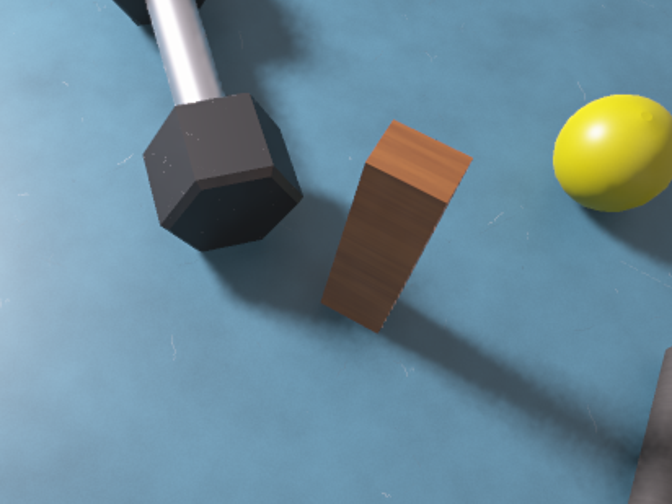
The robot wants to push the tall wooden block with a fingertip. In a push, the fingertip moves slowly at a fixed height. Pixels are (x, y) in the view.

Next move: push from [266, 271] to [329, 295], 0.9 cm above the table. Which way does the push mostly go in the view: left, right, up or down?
right

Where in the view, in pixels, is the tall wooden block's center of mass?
[384, 242]

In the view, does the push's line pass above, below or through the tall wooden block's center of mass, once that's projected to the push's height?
Below it

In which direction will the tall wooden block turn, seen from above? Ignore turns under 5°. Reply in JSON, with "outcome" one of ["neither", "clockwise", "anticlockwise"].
{"outcome": "anticlockwise"}
